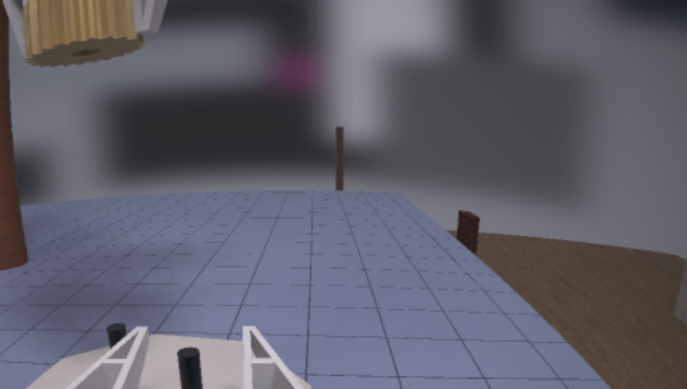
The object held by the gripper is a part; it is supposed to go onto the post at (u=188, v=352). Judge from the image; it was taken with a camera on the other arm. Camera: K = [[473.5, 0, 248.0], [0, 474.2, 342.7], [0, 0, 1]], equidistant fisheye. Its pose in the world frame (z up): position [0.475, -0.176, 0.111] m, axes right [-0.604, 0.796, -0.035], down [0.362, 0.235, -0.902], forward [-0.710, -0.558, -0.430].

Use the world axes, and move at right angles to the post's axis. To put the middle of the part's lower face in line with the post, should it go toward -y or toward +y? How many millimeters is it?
13.8 mm +y
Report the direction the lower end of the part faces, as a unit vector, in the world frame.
[-0.02, 0.04, -1.00]
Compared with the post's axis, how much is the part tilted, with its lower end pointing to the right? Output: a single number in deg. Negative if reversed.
2.4
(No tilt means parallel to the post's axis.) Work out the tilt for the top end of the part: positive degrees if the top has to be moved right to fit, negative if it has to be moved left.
+2.4°
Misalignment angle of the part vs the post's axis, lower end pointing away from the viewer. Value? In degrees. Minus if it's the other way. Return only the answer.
-1.3
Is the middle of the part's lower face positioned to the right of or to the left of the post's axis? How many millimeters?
19.9 mm left
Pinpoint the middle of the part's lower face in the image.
(85, 52)
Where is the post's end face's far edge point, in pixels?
(186, 347)
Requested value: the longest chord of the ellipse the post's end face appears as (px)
22
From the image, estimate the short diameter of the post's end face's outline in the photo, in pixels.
10
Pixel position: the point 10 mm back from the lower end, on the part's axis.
(82, 16)
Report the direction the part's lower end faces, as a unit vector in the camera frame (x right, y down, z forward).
[0.08, 0.90, 0.42]
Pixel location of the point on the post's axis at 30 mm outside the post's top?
(178, 249)
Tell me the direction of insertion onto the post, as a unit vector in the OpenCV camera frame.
[0.04, 0.90, 0.43]
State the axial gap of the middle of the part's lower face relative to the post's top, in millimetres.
83.8
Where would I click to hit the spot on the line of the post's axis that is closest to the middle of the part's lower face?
(166, 44)
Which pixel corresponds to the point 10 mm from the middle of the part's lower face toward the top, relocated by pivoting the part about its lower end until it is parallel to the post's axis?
(84, 15)
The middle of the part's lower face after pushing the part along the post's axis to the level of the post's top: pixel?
(119, 359)
